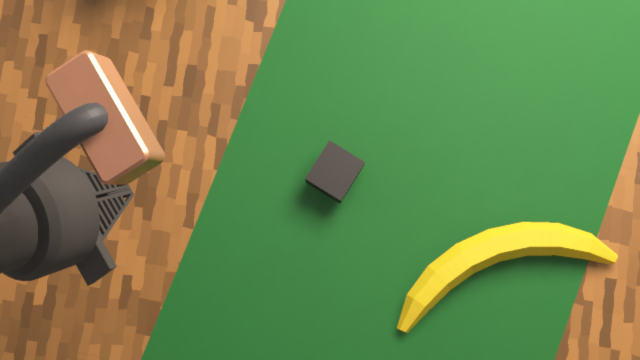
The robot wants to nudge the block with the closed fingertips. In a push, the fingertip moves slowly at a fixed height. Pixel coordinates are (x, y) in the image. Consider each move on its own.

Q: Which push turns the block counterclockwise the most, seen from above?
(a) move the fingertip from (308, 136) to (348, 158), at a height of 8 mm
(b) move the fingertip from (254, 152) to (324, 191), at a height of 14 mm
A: (b)

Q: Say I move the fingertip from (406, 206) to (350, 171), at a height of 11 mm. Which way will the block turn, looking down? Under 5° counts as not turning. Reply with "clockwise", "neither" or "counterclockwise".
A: counterclockwise

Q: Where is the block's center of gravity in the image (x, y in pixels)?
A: (334, 172)

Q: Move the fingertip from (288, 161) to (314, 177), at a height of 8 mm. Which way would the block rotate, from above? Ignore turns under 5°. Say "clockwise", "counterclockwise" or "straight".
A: counterclockwise

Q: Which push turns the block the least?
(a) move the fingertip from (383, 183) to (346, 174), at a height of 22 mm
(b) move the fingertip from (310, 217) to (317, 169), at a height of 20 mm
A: (a)

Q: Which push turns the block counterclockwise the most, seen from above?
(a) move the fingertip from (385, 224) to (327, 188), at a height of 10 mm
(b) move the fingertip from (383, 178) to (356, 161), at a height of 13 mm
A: (b)

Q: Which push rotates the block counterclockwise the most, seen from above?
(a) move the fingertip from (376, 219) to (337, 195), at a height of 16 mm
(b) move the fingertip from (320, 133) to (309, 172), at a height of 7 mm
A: (b)
